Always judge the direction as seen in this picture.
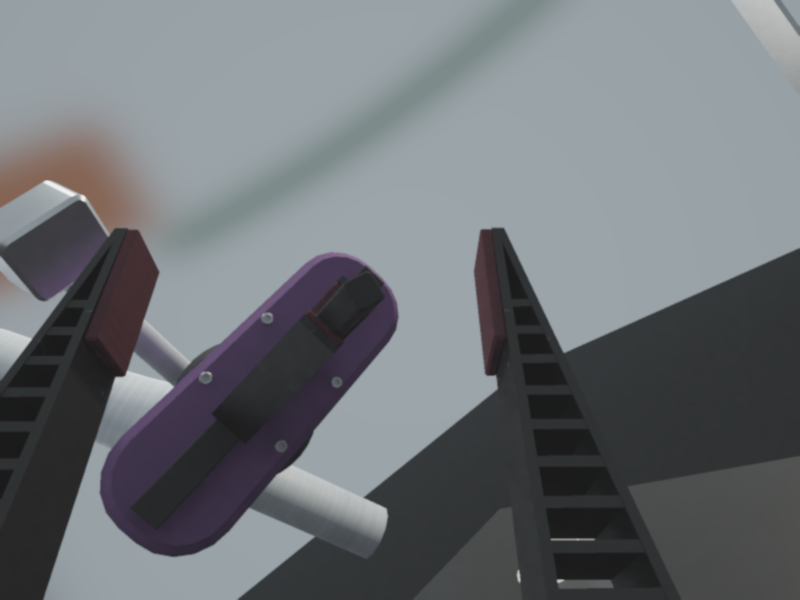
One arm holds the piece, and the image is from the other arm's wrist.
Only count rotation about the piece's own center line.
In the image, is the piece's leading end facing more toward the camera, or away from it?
Toward
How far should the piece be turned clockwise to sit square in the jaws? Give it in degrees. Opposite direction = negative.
-17
